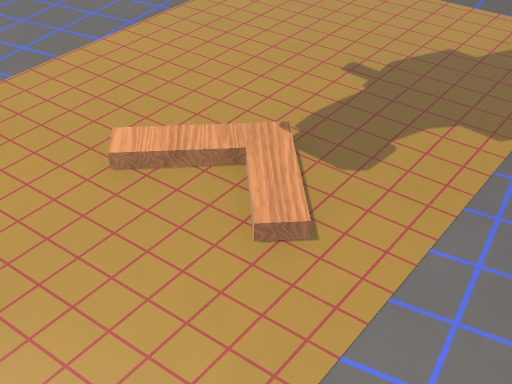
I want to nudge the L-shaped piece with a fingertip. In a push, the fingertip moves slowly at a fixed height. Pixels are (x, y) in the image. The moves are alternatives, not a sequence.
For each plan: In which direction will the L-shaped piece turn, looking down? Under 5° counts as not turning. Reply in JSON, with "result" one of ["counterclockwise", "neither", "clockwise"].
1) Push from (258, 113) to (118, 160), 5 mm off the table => {"result": "counterclockwise"}
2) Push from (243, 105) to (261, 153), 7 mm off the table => {"result": "clockwise"}
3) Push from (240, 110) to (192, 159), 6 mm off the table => {"result": "counterclockwise"}
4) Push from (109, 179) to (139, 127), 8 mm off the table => {"result": "clockwise"}
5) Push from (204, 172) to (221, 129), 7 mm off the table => {"result": "clockwise"}
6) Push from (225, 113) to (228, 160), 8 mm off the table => {"result": "neither"}
